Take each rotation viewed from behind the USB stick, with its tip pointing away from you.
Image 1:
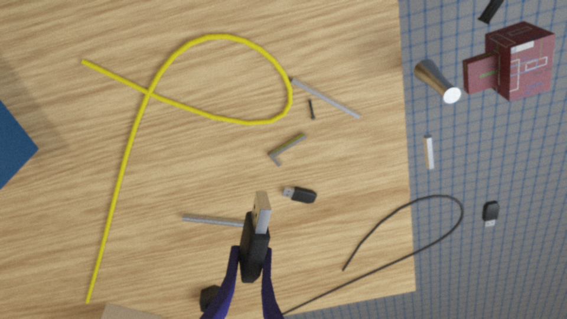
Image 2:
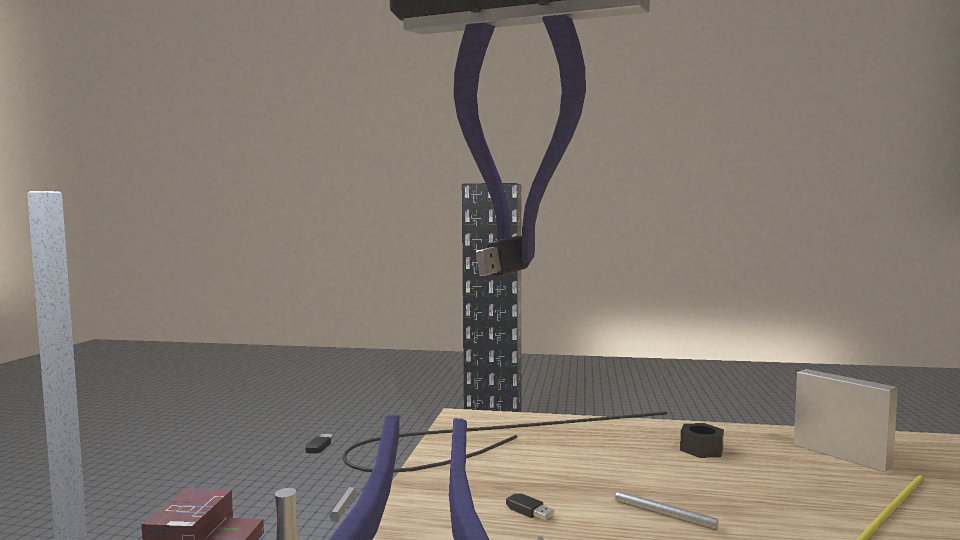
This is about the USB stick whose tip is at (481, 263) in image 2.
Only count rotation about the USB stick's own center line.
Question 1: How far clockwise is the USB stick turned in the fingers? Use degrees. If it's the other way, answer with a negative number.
11.6

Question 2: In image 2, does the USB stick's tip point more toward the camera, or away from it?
toward

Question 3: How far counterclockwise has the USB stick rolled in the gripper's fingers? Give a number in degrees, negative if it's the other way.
-11.6
